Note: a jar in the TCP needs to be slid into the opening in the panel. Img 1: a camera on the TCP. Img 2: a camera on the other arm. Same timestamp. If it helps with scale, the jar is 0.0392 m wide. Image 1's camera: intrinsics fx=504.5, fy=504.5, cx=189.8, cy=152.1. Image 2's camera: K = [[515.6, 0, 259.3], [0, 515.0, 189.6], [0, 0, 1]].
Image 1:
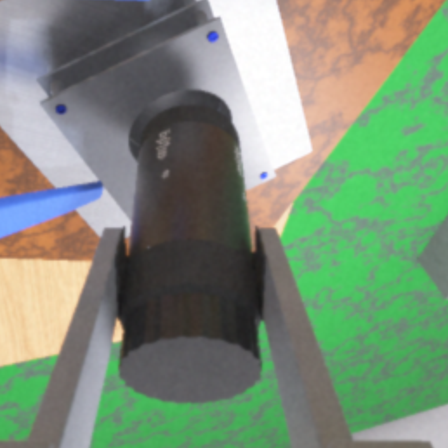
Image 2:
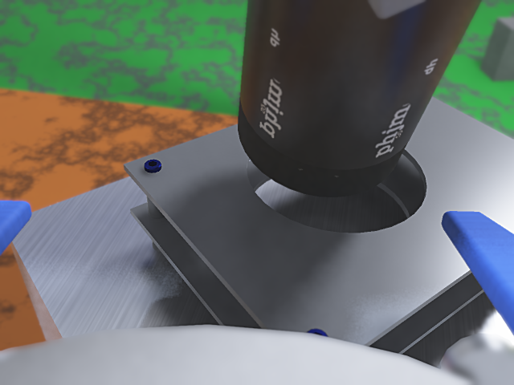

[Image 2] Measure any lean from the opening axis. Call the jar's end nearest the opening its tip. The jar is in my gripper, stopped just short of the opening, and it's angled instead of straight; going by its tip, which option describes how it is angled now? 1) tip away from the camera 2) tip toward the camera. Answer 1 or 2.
1
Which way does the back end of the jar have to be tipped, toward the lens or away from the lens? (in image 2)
Away from the lens
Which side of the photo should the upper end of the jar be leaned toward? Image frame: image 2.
The left.
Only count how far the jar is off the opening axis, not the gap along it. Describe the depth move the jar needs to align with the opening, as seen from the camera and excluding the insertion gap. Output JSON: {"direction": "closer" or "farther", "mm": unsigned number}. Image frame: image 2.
{"direction": "farther", "mm": 2.9}
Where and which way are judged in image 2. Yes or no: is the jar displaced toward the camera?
Yes
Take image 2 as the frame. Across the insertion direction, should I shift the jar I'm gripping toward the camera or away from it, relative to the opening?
I should shift it away from the camera.
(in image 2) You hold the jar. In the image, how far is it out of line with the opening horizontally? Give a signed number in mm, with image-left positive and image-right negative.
+5.6 mm
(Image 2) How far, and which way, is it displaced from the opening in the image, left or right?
5.6 mm left
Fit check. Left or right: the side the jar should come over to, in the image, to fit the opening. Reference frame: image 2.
Right
